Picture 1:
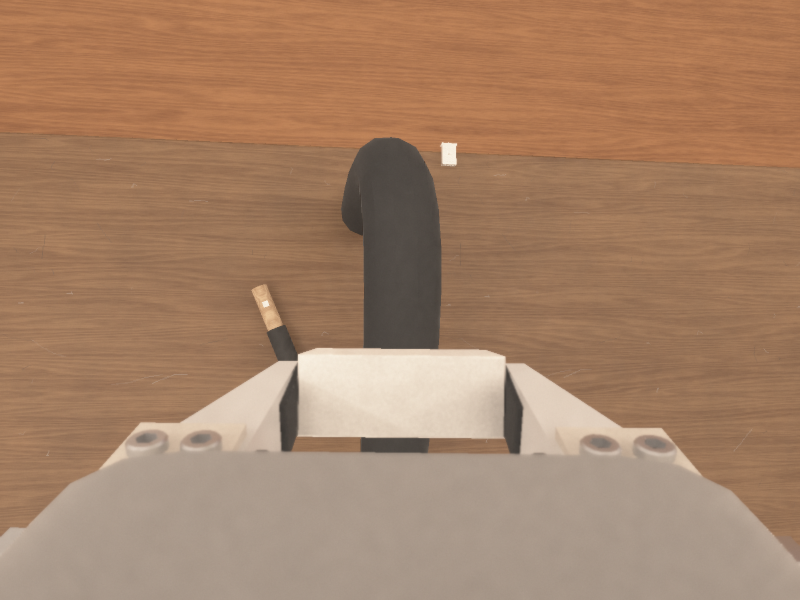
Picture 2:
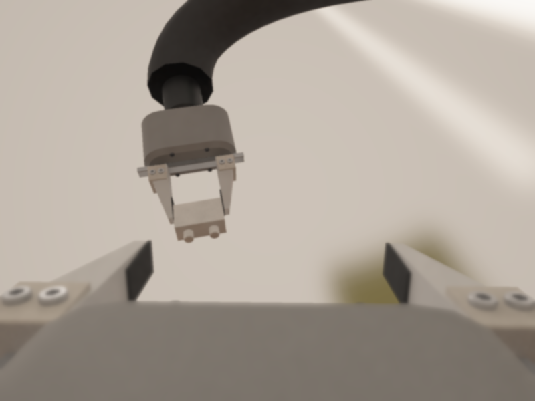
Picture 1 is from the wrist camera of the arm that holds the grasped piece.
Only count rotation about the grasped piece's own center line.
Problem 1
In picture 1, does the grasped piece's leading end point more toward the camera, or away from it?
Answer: Away
